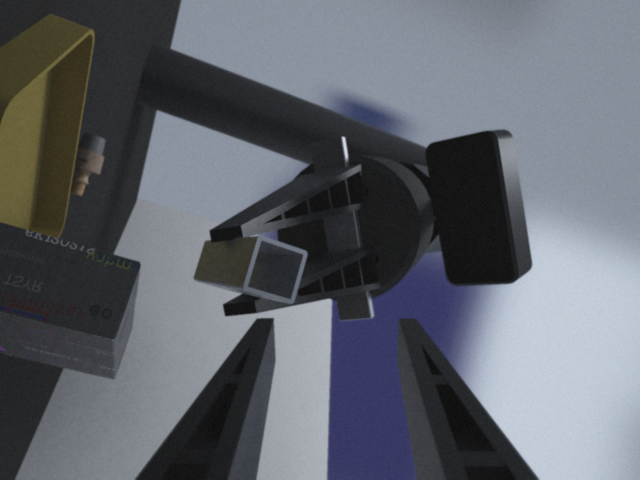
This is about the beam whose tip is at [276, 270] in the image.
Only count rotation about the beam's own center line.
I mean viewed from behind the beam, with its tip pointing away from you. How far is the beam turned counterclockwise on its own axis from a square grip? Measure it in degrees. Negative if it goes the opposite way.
28

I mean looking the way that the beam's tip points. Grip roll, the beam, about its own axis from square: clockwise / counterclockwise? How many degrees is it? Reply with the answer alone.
28 degrees counterclockwise

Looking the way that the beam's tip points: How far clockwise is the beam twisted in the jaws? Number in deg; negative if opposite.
-28

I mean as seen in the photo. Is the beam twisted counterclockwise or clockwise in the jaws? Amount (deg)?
28 degrees clockwise
